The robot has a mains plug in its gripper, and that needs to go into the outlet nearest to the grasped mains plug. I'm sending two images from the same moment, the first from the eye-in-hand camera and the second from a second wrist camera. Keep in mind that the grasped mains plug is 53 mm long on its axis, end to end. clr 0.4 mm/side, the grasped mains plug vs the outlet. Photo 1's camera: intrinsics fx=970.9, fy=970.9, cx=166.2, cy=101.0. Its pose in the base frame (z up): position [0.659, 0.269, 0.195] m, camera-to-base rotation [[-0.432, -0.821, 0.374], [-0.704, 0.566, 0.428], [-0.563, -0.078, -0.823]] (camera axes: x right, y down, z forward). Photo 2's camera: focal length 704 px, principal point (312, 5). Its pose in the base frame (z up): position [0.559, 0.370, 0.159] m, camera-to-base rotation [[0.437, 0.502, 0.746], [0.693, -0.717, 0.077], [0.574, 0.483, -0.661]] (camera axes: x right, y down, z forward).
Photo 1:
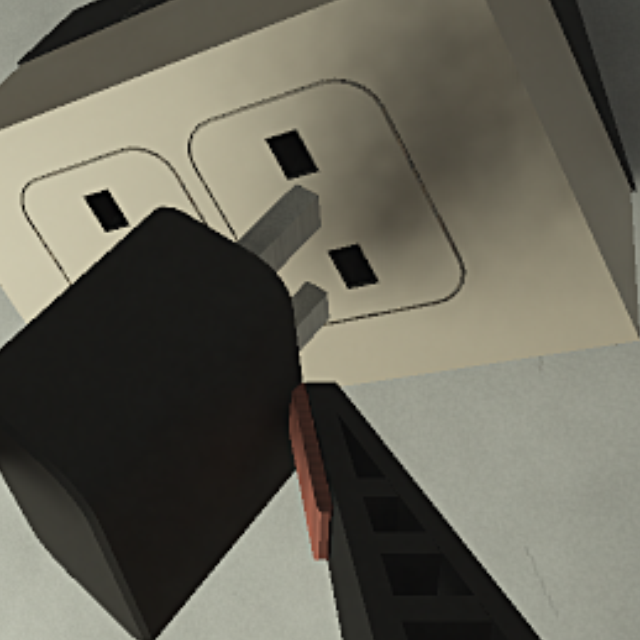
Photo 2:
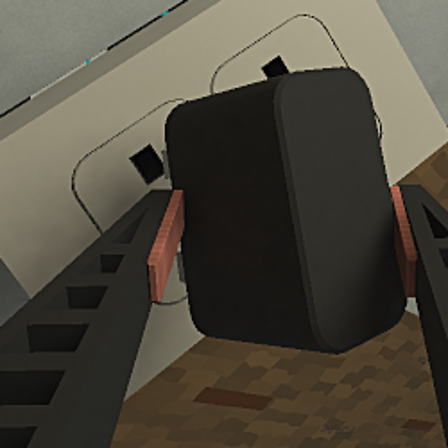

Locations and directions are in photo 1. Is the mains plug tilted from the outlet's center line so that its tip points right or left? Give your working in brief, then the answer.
Tip at (315, 252)
50 mm back along its center line: (72, 508)
If it were straight, that would be at (209, 531)
The difference has a component of 143.6 px left
At about 8.69 px/mm, that's 143.6 / 8.69 = 16.5 mm
Its rear end leans asin(16.5 / 50) = 19° that way, so its tip points right
Final answer: right
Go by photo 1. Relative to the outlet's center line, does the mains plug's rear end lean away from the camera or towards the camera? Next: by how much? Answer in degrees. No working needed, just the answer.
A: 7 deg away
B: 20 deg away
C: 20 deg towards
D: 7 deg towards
B
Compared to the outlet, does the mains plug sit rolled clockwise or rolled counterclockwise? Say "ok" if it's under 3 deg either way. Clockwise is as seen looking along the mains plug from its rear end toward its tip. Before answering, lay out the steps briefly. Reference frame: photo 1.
Across its tip, its midline runs from (304, 246) to (326, 258)
Matched to the outlet, that would run from (306, 251) to (324, 254)
So it's rolled about 29° clockwise
Final answer: clockwise
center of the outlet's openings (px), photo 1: (323, 212)
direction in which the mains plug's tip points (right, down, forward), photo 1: [0.68, -0.56, 0.47]
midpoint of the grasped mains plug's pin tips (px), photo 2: (176, 213)
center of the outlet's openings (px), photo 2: (174, 202)
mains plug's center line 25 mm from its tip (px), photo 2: (246, 207)
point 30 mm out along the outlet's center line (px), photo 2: (200, 243)
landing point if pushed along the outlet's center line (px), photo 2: (169, 201)
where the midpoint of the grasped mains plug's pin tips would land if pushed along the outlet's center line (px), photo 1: (329, 214)
